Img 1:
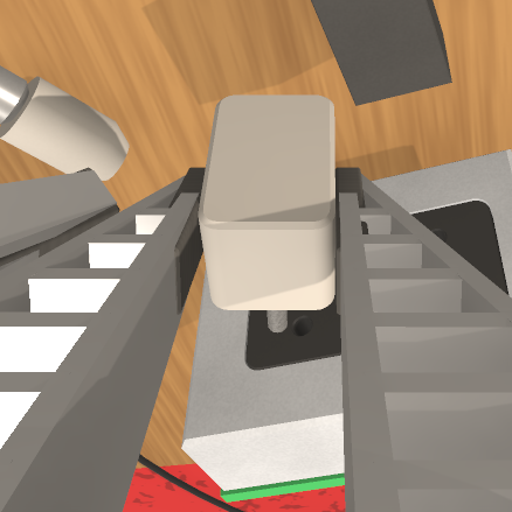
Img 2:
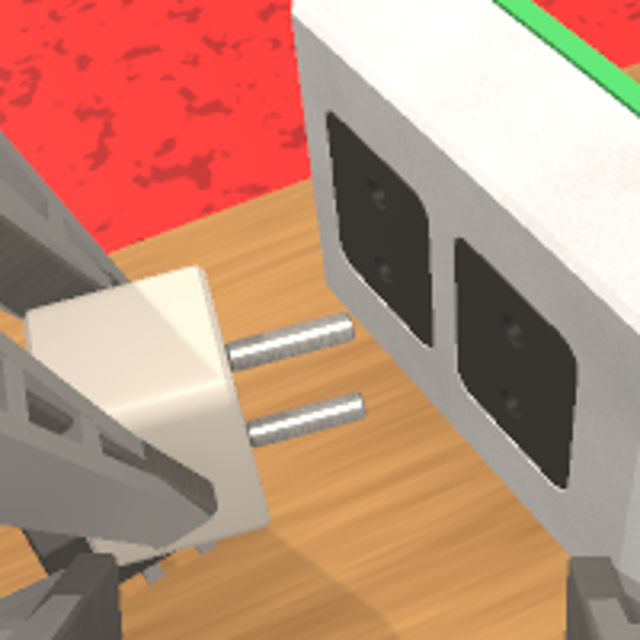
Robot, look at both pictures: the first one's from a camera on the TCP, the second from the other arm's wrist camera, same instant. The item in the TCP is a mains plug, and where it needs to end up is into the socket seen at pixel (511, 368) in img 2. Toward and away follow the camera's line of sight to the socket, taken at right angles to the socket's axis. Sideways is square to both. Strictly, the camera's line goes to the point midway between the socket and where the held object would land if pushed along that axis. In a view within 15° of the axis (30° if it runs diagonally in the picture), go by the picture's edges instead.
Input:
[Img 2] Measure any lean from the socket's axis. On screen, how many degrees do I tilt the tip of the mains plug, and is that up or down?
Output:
14.9°, up
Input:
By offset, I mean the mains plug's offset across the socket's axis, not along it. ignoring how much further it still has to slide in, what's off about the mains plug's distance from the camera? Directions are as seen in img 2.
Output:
it's too close
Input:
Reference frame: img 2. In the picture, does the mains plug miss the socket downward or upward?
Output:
It misses upward in the picture.
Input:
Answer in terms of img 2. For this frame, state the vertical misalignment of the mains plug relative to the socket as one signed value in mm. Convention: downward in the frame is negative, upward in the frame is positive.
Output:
+12.1 mm
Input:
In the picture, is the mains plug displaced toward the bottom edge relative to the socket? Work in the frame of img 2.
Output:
No
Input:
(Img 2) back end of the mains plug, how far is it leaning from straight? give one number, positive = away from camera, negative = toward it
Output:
+11.7°
